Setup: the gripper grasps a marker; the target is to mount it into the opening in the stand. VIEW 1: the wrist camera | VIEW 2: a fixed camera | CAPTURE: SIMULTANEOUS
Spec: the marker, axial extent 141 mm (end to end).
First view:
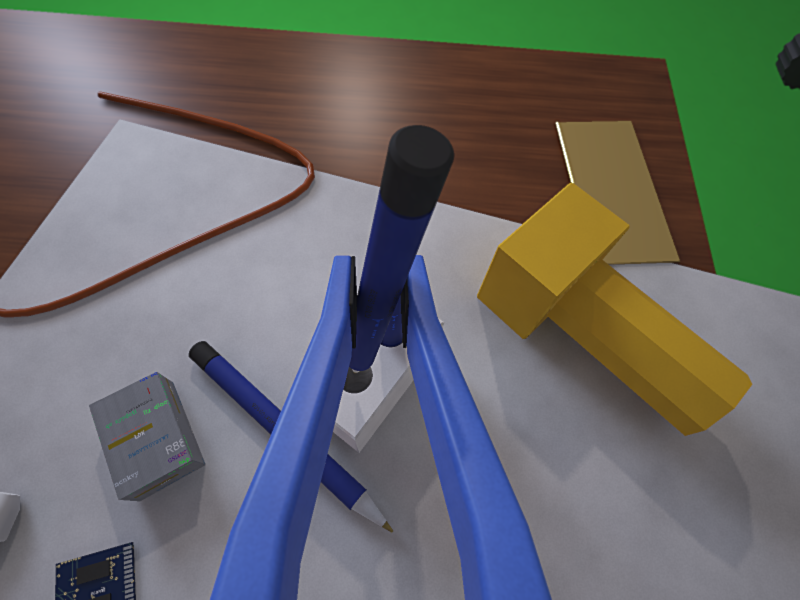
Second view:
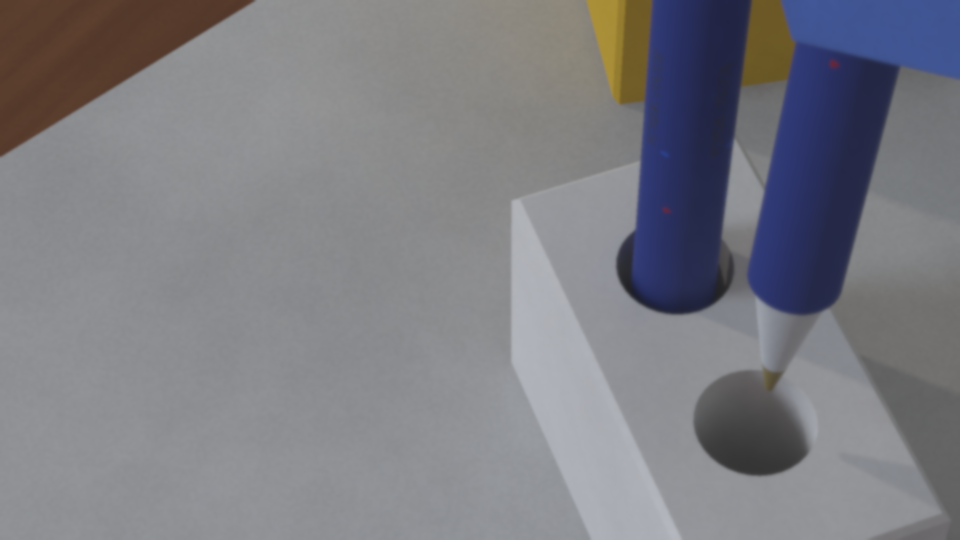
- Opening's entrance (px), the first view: [354, 375]
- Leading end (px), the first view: [355, 372]
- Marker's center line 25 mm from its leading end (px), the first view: [360, 354]
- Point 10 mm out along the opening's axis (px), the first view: [353, 369]
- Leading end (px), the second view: [769, 387]
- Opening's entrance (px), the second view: [755, 422]
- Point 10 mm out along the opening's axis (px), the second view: [761, 382]
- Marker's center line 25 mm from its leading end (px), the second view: [799, 261]
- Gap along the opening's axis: 9 mm
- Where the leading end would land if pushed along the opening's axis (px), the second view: [763, 421]
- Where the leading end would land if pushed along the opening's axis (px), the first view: [356, 377]
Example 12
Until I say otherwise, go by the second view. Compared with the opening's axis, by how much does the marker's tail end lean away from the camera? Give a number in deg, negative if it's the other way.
7
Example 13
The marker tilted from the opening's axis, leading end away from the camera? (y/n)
No
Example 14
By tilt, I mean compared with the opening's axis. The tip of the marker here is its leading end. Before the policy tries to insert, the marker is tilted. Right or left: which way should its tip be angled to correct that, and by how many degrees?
Right, 2 degrees
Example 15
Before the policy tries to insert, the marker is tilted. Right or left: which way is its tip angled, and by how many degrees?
Left, 2 degrees
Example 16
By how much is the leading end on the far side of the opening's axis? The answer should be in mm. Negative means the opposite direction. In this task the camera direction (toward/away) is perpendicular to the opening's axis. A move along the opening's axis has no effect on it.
0
